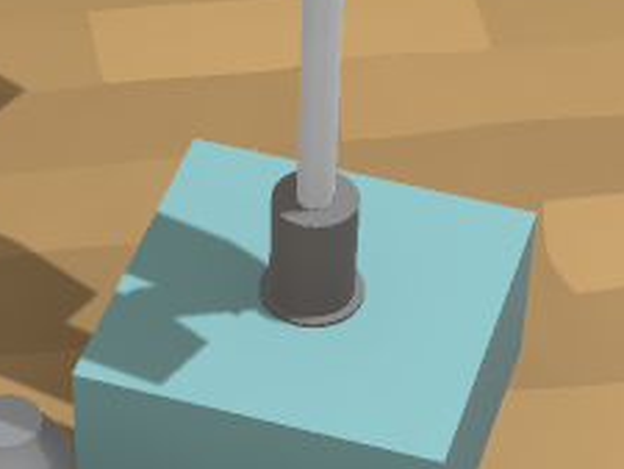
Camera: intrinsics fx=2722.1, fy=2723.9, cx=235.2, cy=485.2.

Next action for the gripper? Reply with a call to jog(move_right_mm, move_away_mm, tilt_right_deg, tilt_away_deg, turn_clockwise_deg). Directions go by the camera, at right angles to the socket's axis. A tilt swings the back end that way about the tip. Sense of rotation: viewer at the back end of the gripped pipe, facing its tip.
jog(0.0, 0.1, 0, 0, 0)

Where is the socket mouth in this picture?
(315, 197)

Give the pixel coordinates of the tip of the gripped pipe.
(315, 197)

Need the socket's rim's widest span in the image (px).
39

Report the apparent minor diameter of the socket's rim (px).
26

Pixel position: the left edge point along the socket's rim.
(295, 196)

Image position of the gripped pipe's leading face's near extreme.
(315, 209)

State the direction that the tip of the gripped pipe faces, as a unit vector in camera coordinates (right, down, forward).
[-0.01, 0.68, 0.73]

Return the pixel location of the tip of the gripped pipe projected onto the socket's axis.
(315, 196)

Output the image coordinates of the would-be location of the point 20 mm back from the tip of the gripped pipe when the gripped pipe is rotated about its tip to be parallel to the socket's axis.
(318, 116)

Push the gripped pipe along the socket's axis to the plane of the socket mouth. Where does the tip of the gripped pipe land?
(315, 197)

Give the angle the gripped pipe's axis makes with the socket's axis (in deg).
0
